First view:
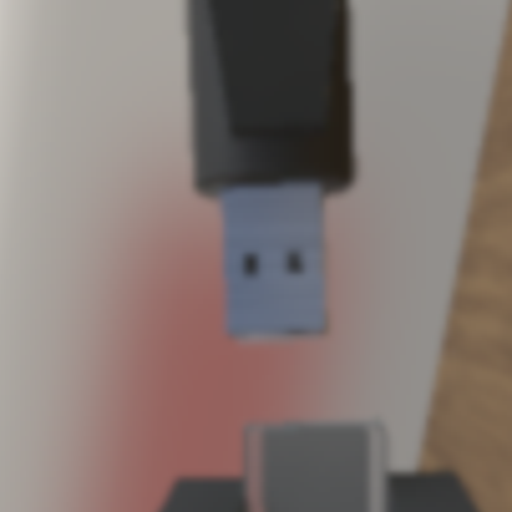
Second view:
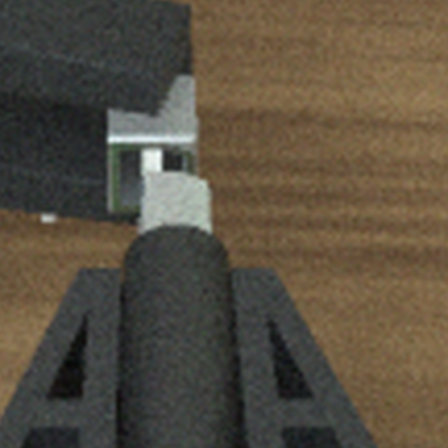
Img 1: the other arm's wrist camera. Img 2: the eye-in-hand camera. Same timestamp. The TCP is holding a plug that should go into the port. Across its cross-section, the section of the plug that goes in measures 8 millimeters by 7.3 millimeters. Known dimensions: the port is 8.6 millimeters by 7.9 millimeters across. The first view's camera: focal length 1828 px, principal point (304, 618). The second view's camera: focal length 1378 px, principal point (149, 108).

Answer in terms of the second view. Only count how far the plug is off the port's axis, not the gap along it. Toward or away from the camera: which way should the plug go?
Away from the camera
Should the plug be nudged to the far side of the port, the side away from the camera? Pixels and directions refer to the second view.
Yes
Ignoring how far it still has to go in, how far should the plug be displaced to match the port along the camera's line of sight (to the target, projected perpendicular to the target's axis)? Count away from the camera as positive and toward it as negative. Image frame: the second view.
+3 mm
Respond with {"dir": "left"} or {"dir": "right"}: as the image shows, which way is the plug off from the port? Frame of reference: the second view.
{"dir": "right"}
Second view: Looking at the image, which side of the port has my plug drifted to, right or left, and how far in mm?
Right, 3 mm
